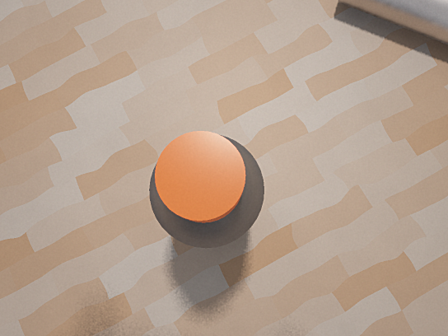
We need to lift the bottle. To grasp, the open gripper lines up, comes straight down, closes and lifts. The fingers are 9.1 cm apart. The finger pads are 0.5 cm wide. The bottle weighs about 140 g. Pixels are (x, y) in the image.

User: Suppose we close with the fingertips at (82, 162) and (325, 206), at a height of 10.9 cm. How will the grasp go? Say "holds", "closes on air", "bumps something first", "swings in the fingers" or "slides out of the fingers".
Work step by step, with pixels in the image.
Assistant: Way in: clear.
The fingers overlap it by 2.5 cm from their tips.
Width at the pads: 2.9 cm
Once gripped, the pads press on it about 30° from head-on.
Weight: about 140 g
Center of mass: (210, 197), 0.1 cm horizontally from the middle of where it's gripped
The pads can hold that.
Answer: holds
